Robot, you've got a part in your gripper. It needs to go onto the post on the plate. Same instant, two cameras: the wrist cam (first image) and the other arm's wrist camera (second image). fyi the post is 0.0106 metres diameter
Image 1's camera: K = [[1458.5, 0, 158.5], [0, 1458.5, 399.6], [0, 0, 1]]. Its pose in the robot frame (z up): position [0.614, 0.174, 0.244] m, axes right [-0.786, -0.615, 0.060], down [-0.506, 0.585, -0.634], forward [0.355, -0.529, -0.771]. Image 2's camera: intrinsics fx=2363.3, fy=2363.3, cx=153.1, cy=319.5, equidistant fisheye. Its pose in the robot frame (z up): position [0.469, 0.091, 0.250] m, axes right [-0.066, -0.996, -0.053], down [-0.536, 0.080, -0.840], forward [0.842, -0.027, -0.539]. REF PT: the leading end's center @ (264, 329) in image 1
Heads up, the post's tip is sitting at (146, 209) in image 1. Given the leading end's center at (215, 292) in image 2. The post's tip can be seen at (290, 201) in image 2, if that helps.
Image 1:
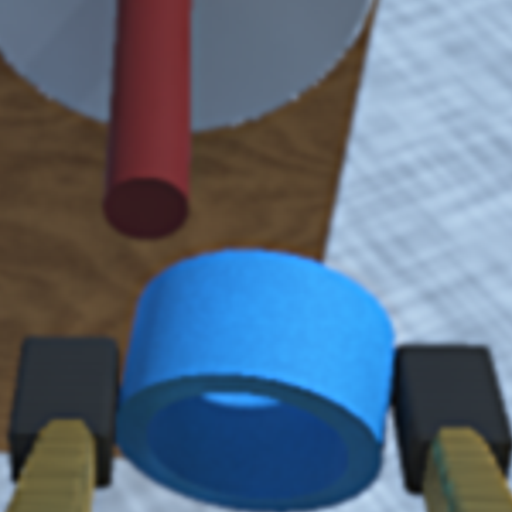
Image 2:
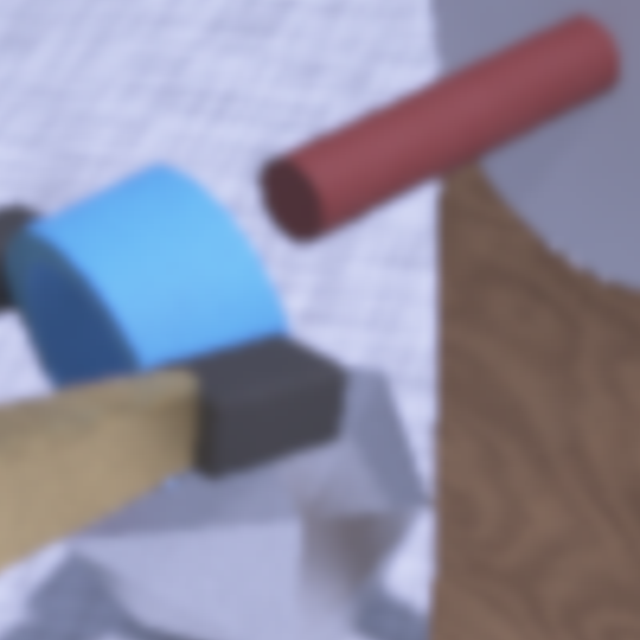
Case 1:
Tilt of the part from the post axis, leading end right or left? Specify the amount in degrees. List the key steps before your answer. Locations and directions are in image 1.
Leading end at (264, 329)
10 mm back along its center line: (253, 406)
If it were straight, that would be at (267, 400)
The difference has a component of 13.7 px left
At about 9.48 px/mm, that's 13.7 / 9.48 = 1.4 mm
Its tail end leans asin(1.4 / 10) = 8° that way, so its leading end points right
Answer: 8° right

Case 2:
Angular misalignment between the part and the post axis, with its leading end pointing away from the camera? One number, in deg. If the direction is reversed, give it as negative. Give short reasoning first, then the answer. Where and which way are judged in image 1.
Leading end at (264, 329)
10 mm back along its center line: (253, 406)
If it were straight, that would be at (267, 400)
The difference has a component of 7.9 px farther from the camera
At about 6.01 px/mm, that's 7.9 / 6.01 = 1.3 mm
Its tail end leans asin(1.3 / 10) = 7° that way, so its leading end points closer to the camera
Answer: -7

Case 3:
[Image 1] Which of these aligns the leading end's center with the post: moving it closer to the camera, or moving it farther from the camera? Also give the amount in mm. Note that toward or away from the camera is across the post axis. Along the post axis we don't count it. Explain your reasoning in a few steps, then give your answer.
Image 1: leading end at (264, 329), post at (146, 209)
Image 2: leading end at (215, 292), post at (290, 201)
Let g be the gap along the axis, d the offset away from image 1's camera, and s the offset to the right in image 1
s ≈ 13.7 mm
In image 1 it looks 12.6 mm out along the axis: 0.68 g + 0.73 d - 0.04 s = 12.6
In image 2 it looks 4.8 mm across the axis (down is positive): 0.83 d + 0.55 s = 4.8
Solving: g = 22.9 mm, d = -3.3 mm
Answer: 3.3 mm farther

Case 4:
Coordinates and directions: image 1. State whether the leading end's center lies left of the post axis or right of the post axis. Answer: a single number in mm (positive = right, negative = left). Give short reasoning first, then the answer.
Leading end at (264, 329), post at (146, 209)
Gap along the axis ≈ 22.8 mm
Pushed straight on, it lands at (260, 188)
Its miss has a component of 113.9 px right
Scale that way ≈ 8.3 px/mm
Offset = 113.9 / 8.3 = 13.7 mm
Answer: 13.7
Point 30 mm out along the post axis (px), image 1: (138, 399)
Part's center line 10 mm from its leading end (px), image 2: (131, 338)
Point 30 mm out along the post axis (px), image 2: (75, 307)
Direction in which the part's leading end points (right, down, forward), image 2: [0.82, -0.45, 0.35]
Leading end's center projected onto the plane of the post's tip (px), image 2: (377, 209)

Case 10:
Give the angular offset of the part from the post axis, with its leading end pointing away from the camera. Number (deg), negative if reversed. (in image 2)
-11
